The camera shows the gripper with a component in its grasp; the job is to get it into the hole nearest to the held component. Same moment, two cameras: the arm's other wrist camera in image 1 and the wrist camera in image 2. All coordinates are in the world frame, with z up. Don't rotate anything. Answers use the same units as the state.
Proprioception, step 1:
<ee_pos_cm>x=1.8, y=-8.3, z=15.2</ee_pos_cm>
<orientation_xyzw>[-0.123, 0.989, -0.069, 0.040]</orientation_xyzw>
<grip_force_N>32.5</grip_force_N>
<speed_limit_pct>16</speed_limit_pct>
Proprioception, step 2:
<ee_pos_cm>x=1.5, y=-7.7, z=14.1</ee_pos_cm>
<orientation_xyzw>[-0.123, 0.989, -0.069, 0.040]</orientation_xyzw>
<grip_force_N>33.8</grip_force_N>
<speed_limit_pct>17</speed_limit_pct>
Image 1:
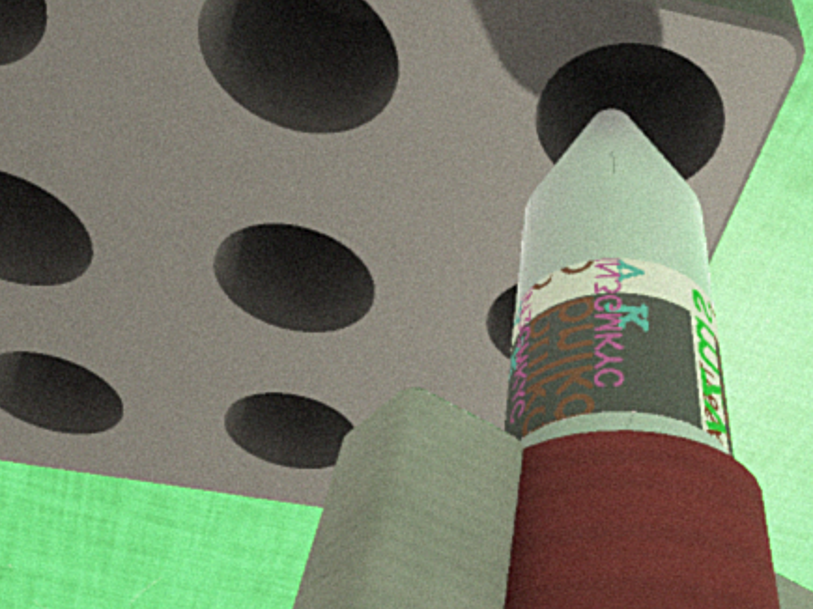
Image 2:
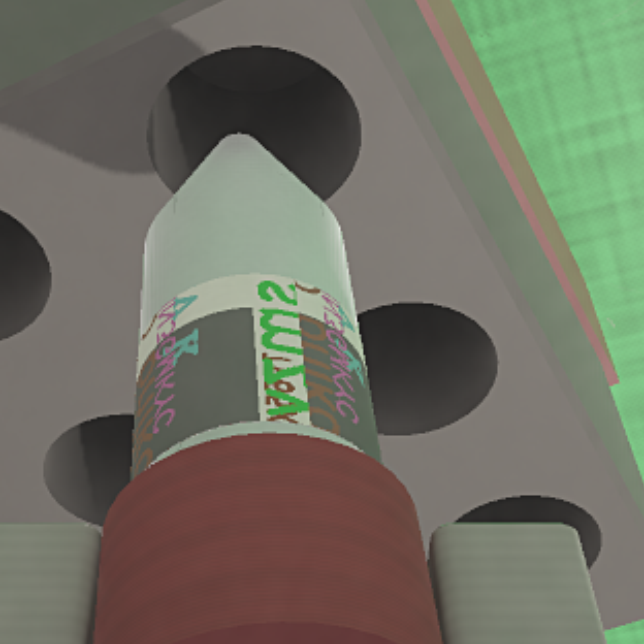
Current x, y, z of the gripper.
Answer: x=1.5, y=-7.7, z=14.1
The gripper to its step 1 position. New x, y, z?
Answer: x=1.8, y=-8.3, z=15.2
